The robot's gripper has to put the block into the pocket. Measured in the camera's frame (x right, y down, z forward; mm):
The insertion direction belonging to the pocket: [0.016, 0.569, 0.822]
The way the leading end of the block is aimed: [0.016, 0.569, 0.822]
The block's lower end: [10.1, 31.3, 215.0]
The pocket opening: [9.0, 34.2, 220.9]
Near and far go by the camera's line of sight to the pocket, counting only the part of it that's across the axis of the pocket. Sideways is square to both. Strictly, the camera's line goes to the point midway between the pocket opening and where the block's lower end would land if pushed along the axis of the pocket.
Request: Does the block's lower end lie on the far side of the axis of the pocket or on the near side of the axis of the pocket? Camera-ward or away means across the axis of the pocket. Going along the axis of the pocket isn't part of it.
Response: near side
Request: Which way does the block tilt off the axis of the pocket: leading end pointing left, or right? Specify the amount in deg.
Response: 0°
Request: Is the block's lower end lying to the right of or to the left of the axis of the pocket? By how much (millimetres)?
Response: 1.3 mm right
